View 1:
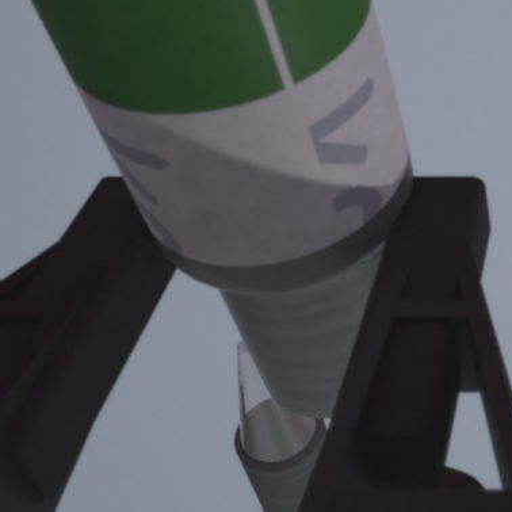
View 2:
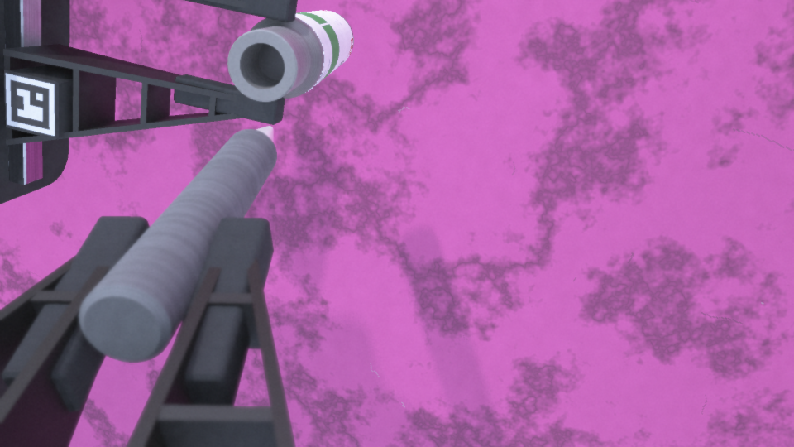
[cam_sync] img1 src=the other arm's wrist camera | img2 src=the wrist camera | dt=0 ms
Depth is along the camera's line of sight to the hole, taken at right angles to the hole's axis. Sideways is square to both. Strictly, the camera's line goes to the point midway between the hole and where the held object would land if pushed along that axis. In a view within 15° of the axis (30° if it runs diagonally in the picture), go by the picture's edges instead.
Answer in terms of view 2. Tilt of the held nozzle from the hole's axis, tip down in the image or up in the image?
up
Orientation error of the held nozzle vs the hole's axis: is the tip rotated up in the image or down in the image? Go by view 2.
up
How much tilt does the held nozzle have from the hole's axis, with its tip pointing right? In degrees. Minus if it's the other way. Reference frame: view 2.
-1
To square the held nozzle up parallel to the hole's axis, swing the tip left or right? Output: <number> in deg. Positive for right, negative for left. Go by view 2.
1
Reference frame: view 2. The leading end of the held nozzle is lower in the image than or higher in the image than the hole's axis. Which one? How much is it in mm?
15 mm lower
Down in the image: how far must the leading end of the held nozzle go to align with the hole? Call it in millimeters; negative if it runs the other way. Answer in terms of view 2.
-15
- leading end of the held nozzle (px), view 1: (245, 345)
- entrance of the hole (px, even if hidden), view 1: (345, 349)
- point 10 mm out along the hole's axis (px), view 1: (365, 400)
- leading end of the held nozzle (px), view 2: (269, 129)
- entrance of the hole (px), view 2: (262, 66)
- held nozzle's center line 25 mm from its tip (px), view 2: (246, 160)
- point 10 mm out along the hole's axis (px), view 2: (252, 70)
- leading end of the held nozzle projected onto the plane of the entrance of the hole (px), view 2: (274, 125)
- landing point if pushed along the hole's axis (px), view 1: (230, 314)
